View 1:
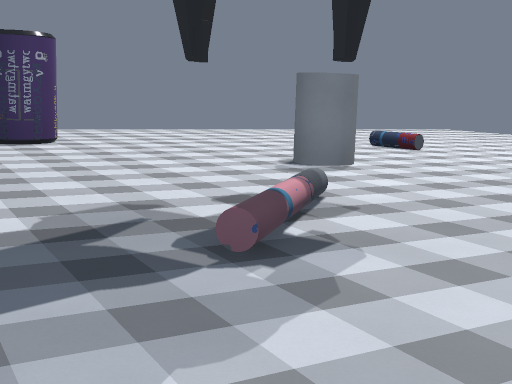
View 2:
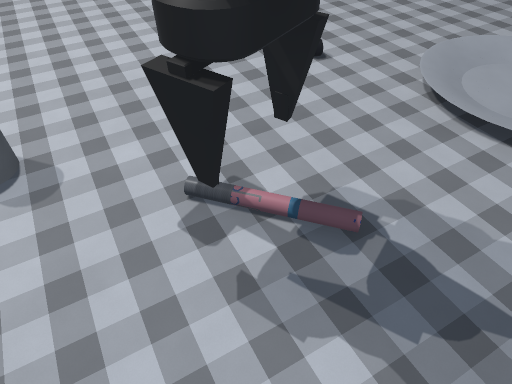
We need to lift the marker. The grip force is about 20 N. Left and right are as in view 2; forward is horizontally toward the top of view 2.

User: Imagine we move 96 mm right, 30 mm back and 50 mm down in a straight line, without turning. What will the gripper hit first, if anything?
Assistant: Nothing
